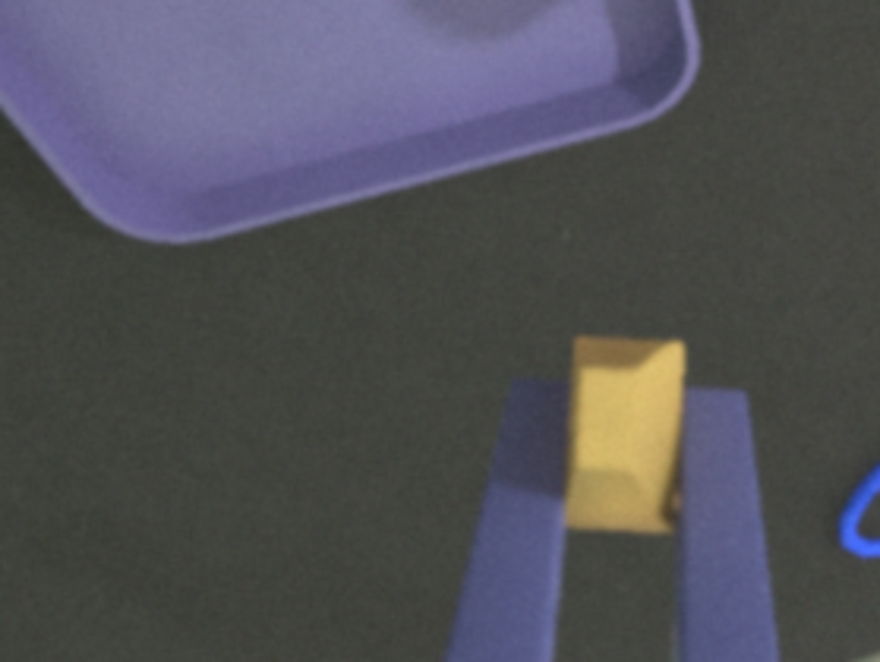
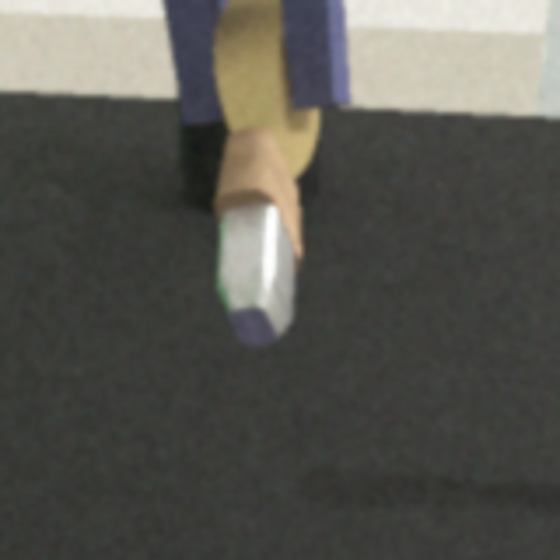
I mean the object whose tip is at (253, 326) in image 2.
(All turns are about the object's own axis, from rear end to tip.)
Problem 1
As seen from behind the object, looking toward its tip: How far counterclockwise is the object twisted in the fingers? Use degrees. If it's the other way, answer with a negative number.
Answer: 0

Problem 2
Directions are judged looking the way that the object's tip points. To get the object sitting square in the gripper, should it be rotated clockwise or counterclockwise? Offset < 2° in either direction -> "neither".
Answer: neither
